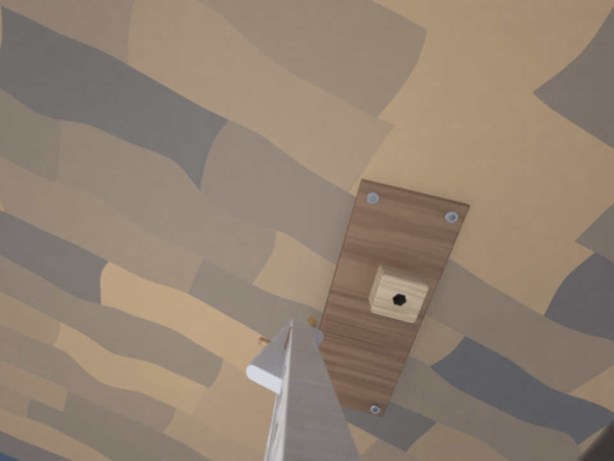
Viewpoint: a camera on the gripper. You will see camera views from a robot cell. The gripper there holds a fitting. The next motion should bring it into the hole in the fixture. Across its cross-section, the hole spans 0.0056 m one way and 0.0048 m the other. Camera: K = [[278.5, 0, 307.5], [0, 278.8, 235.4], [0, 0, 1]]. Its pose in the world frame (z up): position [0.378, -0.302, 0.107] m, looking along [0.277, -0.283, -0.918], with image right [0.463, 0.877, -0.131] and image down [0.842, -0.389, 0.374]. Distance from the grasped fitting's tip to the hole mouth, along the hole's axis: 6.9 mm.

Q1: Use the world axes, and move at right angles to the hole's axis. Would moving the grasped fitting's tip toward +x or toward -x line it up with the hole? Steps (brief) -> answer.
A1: Move to the right ≈ 33.0 mm, along [0.34, 0.94, -0.03]
Move away from the viewer ≈ -3.0 mm, along [0.94, -0.33, 0.09]
x: 33.0 × 0.34 + -3.0 × 0.94 = 8.4 mm
=> +x

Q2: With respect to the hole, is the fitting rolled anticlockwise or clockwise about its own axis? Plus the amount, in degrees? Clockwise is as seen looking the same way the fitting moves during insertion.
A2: 0°

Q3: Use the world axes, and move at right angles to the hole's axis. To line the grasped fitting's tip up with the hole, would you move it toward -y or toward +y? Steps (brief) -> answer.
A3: Move to the right ≈ 33.0 mm, along [0.34, 0.94, -0.03]
Move away from the viewer ≈ -3.0 mm, along [0.94, -0.33, 0.09]
y: 33.0 × 0.94 + -3.0 × -0.33 = 32.0 mm
=> +y

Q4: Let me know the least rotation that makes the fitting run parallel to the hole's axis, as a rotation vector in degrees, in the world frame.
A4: [-8, 14, -1]

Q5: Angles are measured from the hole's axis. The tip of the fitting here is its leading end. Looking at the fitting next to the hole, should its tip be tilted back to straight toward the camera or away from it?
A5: Its tip should be tilted back toward the camera.

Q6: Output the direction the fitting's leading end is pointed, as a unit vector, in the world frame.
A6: [0.31, 0.08, -0.95]

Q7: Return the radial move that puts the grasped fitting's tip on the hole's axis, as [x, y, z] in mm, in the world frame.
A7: [8.2, 32.0, -1.3]

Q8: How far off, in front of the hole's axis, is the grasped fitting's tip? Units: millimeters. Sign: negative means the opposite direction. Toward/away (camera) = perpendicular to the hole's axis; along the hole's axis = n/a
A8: -3.0

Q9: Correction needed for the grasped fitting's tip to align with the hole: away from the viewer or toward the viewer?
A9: Toward

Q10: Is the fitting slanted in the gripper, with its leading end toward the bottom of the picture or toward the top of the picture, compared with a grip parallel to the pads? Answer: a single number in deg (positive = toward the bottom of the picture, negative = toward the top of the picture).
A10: +8

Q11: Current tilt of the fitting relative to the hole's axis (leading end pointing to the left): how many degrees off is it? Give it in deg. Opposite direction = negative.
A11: -12

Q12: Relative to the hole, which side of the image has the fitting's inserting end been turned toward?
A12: Right
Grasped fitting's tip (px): (312, 322)
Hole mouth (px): (399, 299)
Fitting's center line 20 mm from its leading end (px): (291, 349)
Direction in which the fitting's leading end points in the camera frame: [0.33, -0.12, 0.93]
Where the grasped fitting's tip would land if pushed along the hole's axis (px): (313, 311)
